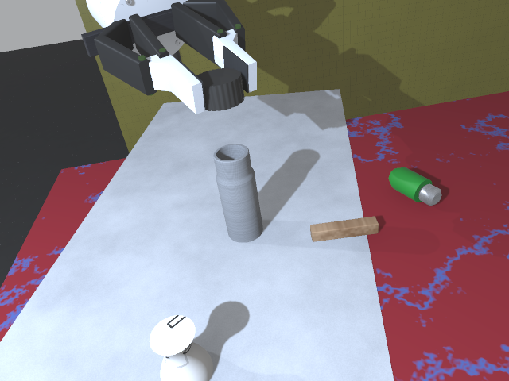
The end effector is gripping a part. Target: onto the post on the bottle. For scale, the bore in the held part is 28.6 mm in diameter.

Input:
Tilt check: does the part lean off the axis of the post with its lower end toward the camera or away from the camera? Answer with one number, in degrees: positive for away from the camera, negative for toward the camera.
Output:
+0.2

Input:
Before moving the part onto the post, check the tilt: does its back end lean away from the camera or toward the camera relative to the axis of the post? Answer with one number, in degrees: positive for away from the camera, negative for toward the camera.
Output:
-0.2

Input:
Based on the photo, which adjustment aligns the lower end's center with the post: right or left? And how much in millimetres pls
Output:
right, 0.1 mm

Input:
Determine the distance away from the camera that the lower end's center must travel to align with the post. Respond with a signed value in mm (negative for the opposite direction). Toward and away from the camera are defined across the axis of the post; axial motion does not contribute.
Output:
0.0

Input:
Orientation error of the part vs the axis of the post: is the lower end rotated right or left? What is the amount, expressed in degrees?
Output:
left, 0.2°

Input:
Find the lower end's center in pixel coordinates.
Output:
(221, 100)

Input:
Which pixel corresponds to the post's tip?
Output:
(230, 152)

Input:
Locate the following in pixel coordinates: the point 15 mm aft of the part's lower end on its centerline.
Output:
(217, 80)

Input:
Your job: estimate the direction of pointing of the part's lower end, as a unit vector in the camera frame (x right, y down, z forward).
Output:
[0.12, 0.81, 0.57]

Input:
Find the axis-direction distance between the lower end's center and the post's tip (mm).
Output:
41.9 mm

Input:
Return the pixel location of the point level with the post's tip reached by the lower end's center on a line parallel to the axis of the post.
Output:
(230, 152)

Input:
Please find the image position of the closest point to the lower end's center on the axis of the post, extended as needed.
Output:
(221, 100)
